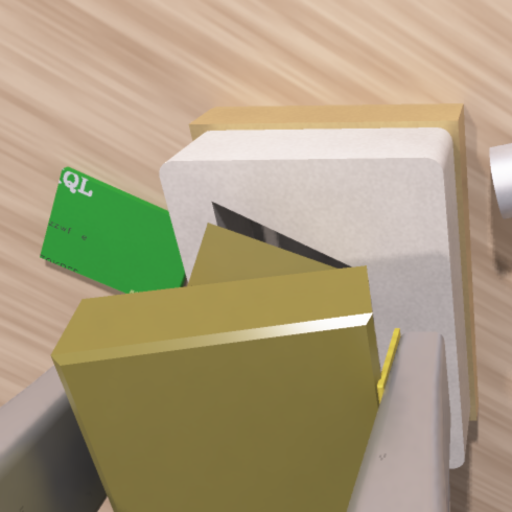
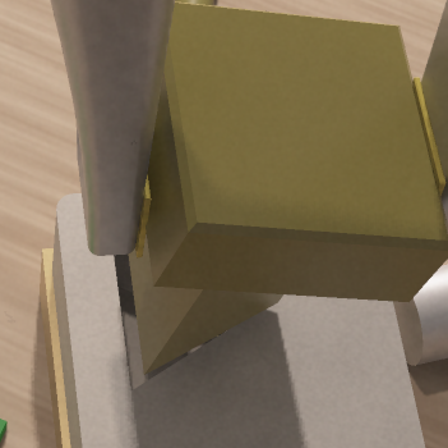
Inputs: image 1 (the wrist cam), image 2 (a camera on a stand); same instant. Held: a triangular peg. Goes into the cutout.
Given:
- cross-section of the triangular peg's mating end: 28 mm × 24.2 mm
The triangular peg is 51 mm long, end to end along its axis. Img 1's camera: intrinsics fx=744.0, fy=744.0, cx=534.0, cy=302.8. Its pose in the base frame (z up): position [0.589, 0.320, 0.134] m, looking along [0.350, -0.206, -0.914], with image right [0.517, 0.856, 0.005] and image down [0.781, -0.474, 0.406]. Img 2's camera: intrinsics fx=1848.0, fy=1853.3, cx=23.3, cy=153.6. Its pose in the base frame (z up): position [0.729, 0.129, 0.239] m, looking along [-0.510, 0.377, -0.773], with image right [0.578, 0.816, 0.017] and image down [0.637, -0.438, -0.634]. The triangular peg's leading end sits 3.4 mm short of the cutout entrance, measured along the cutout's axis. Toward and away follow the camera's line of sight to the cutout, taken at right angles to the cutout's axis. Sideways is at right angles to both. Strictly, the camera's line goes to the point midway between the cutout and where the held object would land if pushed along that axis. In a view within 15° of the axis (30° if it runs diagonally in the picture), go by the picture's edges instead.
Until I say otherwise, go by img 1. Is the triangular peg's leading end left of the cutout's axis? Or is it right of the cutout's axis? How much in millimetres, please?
right, 1.2 mm
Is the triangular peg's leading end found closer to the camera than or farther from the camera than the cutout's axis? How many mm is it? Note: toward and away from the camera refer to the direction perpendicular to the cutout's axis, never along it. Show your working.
Img 1: tip at [269, 282], cutout at [270, 269]
Img 2: tip at [179, 300], cutout at [172, 306]
Let g be the gap along the axis, d the offset away from img 1's camera, and s the offset to the right in img 1
s ≈ 1.2 mm
In img 1 it looks 2.1 mm out along the axis: 0.54 g + 0.84 d - 0.01 s = 2.1
In img 2 it looks 1.0 mm out along the axis: 0.5 g - 0.8 d - 0.32 s = 1.0
Solving: g = 3.3 mm, d = 0.4 mm
=> farther, 0.4 mm
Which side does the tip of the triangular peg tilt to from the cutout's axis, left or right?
left
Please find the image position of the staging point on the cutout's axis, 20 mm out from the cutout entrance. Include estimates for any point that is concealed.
[235, 321]
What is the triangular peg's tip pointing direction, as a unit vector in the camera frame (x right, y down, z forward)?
[-0.24, -0.48, 0.84]
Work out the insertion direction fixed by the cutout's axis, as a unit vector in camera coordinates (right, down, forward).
[-0.01, -0.49, 0.87]
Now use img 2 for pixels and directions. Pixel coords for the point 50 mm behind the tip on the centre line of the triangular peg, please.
[300, 122]
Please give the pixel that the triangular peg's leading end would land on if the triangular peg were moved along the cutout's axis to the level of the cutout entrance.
[177, 311]
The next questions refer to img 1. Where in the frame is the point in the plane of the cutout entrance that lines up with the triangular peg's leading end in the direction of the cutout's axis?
[274, 274]
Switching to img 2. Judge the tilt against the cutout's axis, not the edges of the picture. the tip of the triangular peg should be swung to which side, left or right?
right
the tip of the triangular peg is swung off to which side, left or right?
left
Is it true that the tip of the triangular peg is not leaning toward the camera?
No
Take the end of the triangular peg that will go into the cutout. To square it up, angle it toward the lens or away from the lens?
Away from the lens
